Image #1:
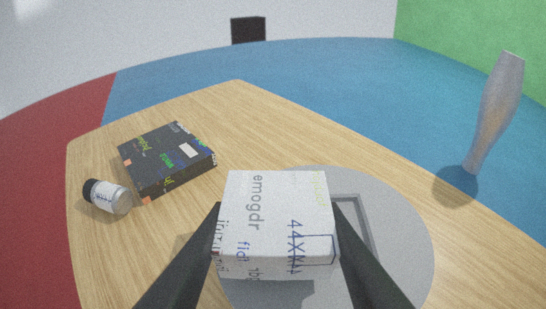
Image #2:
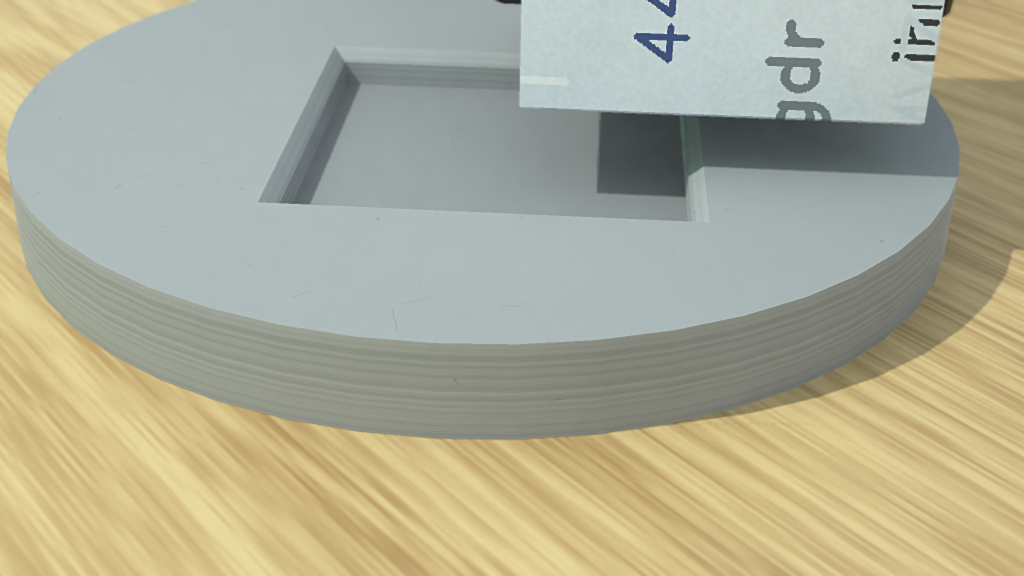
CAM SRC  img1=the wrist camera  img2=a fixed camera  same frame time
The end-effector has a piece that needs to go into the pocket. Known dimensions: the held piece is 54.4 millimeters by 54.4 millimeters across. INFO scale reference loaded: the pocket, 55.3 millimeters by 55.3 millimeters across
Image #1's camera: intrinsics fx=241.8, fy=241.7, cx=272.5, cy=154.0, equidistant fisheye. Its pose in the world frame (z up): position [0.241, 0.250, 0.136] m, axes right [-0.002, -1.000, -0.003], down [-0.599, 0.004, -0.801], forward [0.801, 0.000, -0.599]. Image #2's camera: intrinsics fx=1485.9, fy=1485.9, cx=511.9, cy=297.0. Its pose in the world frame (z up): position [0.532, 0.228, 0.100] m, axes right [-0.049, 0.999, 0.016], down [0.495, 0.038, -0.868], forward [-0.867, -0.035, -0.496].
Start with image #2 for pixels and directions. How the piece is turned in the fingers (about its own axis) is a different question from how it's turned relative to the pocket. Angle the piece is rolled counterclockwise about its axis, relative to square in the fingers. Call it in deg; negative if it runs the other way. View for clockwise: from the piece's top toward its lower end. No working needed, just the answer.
0
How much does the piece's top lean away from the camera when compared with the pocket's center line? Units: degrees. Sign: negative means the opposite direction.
0
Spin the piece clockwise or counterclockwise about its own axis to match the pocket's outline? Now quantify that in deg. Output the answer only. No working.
0°
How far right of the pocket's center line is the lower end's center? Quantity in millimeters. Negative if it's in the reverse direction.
31.0
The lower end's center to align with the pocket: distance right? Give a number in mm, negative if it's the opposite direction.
-31.0
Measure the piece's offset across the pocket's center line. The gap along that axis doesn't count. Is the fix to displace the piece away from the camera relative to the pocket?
No
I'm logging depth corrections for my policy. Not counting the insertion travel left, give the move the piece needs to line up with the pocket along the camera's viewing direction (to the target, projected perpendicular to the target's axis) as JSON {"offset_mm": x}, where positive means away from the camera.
{"offset_mm": -12.0}
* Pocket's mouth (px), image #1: (325, 227)
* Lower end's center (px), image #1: (275, 236)
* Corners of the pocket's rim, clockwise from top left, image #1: (281, 196), (357, 195), (377, 262), (281, 268)
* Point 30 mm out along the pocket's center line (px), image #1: (334, 194)
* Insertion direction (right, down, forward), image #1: [0.00, 0.80, 0.60]
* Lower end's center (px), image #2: (710, 47)
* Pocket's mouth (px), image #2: (499, 123)
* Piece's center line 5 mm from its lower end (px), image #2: (713, 15)
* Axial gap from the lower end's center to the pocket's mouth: 8.7 mm
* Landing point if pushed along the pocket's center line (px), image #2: (705, 101)
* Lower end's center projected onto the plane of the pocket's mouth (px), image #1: (275, 244)
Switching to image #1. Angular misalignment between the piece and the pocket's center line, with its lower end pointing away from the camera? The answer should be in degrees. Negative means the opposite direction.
0
